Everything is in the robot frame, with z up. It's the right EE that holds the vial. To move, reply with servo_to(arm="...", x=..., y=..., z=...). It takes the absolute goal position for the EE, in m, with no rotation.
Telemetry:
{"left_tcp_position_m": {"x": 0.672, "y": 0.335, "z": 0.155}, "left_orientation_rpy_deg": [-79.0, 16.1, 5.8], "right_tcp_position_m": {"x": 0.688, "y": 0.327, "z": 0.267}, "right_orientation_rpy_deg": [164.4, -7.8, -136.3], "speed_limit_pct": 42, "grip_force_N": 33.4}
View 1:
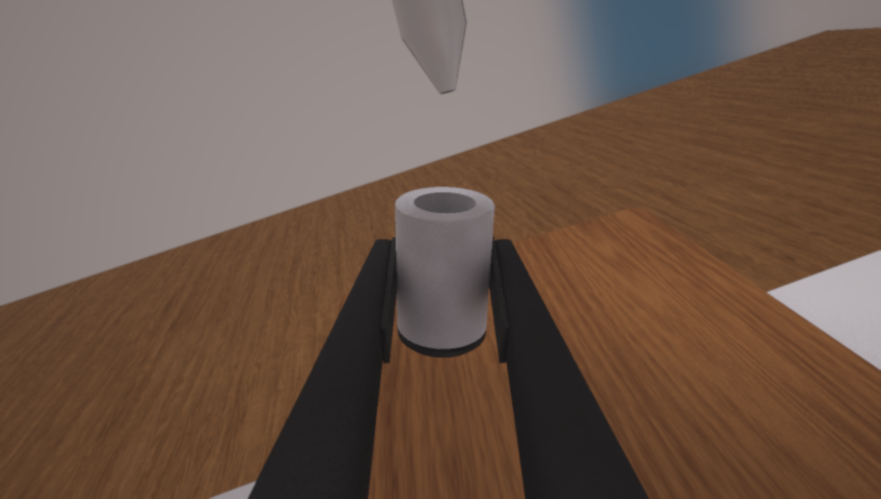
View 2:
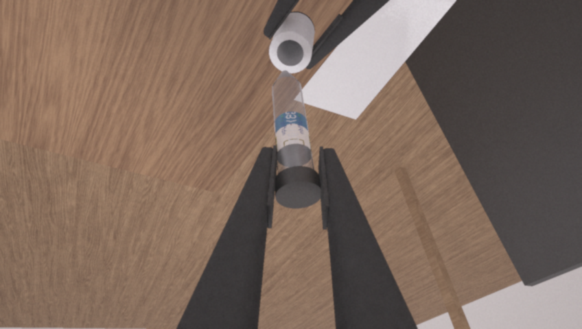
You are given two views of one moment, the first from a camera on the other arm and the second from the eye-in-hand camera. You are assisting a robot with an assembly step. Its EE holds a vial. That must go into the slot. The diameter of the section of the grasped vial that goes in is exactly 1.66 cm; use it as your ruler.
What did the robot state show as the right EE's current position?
{"x": 0.688, "y": 0.327, "z": 0.267}
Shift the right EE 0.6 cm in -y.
servo_to(arm="right", x=0.688, y=0.321, z=0.267)
